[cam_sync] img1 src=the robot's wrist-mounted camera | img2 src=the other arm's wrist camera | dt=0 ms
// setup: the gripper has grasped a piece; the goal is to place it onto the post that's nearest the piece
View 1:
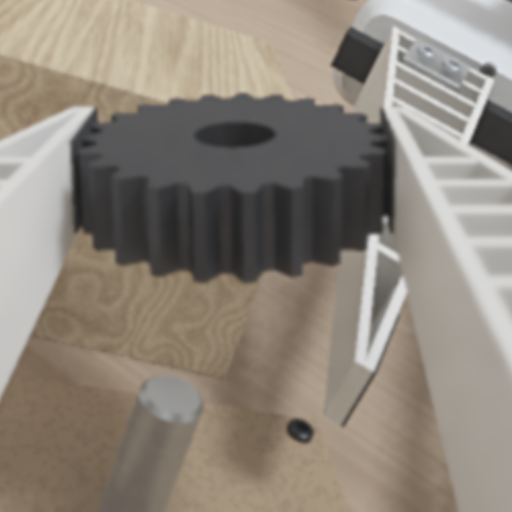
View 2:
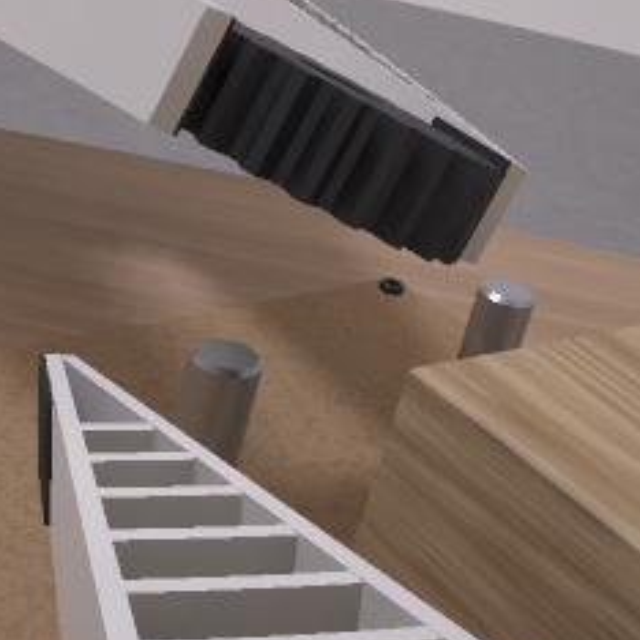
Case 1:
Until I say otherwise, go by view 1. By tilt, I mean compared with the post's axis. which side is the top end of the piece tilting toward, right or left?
left
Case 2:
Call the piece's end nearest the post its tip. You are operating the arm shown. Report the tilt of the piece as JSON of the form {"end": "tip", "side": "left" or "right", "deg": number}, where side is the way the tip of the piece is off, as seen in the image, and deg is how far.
{"end": "tip", "side": "right", "deg": 19}
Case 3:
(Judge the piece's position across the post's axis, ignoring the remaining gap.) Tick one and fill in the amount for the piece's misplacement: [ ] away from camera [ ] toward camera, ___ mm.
Away from camera, 6 mm
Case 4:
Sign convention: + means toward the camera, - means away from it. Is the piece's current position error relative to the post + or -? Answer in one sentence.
The error is -.
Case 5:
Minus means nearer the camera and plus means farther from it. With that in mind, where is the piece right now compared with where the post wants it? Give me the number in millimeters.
+6 mm
